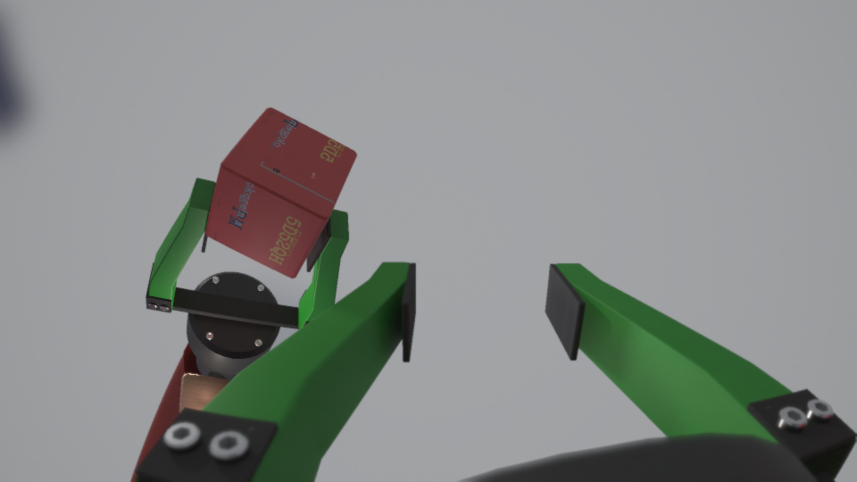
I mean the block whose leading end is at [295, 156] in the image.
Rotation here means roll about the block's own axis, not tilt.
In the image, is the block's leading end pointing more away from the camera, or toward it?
toward
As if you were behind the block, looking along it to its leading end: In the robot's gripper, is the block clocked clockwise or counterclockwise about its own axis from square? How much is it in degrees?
counterclockwise, 19°
